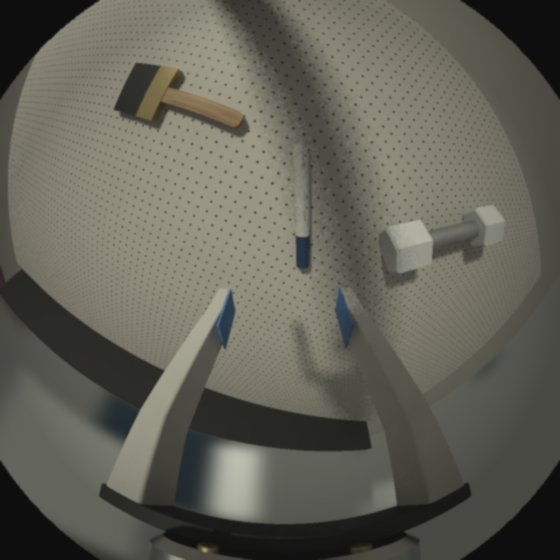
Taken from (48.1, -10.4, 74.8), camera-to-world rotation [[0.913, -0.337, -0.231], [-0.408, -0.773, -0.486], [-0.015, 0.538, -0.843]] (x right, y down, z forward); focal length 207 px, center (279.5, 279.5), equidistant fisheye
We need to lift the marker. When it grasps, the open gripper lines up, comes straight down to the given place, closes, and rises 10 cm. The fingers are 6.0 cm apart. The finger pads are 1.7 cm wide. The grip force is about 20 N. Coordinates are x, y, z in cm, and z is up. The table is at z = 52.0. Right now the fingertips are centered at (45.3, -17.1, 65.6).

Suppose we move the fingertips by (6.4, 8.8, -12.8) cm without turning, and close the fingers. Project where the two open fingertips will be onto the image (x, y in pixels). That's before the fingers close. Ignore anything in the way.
(276, 131) and (336, 133)

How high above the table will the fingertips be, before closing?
0.8 cm

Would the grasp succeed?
No.
